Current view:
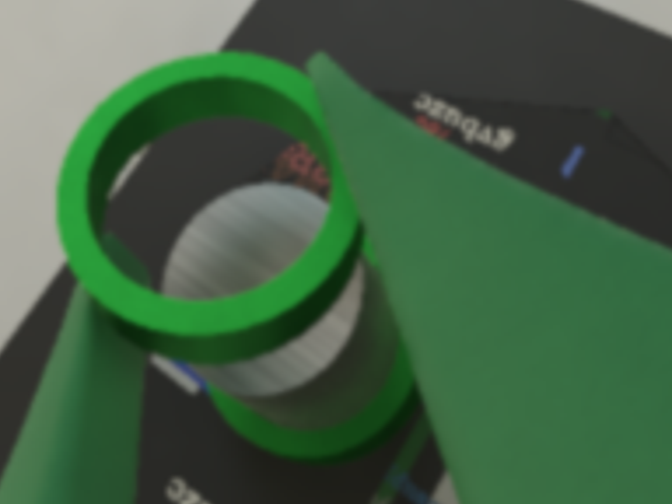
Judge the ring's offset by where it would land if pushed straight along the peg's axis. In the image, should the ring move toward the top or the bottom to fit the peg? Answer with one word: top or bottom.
bottom
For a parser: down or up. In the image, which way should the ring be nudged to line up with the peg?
down
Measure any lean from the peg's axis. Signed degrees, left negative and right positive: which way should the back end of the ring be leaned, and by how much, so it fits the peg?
-11°
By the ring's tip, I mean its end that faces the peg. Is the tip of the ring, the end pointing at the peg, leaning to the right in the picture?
No
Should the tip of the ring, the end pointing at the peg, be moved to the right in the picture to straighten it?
Yes
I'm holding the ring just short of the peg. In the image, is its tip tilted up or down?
Down
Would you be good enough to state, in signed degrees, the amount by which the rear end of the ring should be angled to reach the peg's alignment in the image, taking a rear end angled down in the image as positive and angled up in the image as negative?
+7°
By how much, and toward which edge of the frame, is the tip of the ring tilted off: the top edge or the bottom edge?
7° toward the bottom edge
